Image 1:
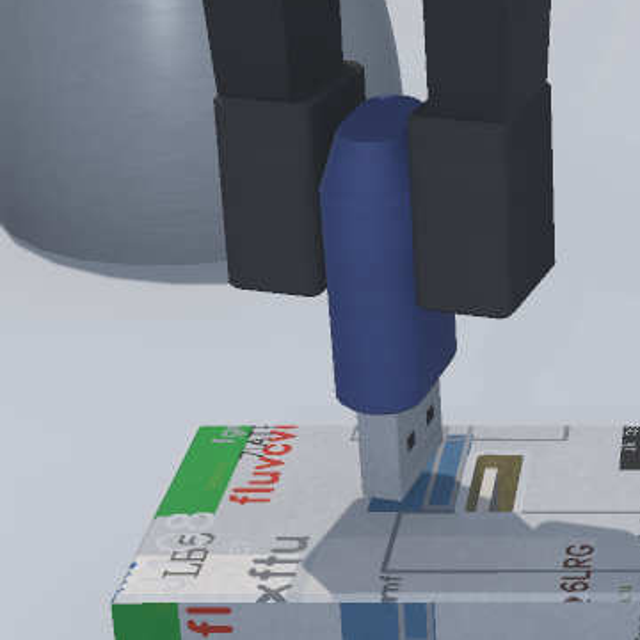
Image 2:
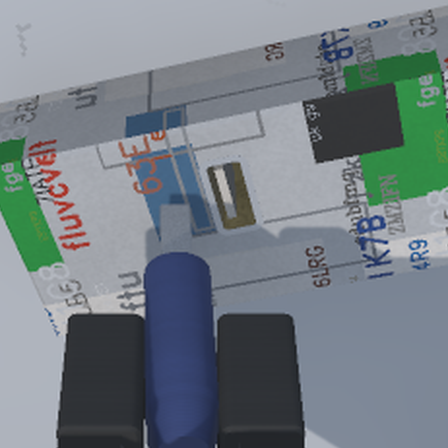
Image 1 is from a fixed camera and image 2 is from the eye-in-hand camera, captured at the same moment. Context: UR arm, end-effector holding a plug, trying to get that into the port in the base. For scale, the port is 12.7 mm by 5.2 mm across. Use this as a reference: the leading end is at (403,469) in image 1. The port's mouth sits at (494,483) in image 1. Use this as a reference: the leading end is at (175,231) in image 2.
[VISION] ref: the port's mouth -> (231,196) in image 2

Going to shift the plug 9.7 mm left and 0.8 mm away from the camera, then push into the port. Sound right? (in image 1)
Not yet. That move goes the wrong way. Tilt the plug's back end 5 deg away from the camera, pivoting on its leading end. Roll it 14 deg counterclockwise, as seen from its back end. Move the plug 9.7 mm right and 0.8 mm away from the camera. Then push it straight in.
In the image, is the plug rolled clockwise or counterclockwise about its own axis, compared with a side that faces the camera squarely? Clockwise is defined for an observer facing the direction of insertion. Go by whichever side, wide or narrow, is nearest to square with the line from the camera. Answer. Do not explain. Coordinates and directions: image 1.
clockwise
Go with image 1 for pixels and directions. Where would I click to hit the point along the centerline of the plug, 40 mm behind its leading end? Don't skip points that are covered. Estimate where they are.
(382,136)
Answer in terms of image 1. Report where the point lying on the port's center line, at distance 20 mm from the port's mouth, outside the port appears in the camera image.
(488,318)
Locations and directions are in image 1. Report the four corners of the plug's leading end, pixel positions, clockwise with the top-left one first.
(405,436), (443,442), (401,503), (361,497)
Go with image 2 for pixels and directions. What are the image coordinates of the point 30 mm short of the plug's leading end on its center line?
(180,387)
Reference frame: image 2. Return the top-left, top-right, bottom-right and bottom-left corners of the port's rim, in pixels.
(205,167), (239,160), (256,224), (224,230)
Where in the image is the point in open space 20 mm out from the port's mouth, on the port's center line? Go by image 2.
(236,285)
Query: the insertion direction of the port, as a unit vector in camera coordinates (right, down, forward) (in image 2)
[0.00, -0.67, 0.74]
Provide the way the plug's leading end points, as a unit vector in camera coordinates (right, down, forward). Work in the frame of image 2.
[-0.03, -0.73, 0.68]
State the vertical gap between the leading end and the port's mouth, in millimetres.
3.0 mm
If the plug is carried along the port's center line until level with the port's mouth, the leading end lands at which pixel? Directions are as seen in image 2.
(175,219)
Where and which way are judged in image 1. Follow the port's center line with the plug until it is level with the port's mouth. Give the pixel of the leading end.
(404,493)
